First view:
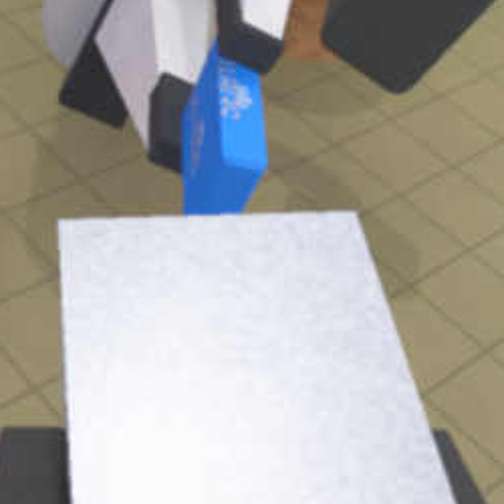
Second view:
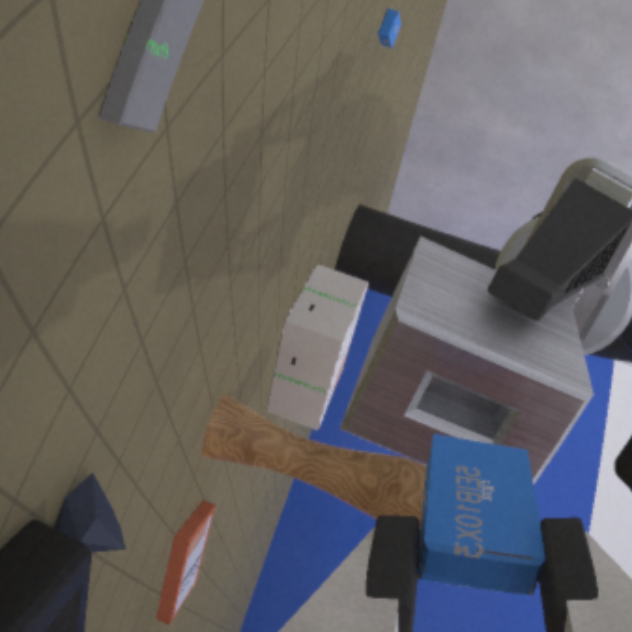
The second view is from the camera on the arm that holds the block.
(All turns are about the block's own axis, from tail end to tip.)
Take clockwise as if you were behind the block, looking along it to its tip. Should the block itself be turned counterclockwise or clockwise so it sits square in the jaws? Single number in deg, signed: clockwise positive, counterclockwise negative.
-10
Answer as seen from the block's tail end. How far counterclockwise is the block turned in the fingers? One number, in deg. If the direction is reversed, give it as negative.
-10
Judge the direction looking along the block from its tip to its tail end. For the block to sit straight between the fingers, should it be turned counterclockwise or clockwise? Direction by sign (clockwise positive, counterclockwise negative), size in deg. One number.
10
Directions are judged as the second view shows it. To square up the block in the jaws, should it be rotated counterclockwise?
Yes
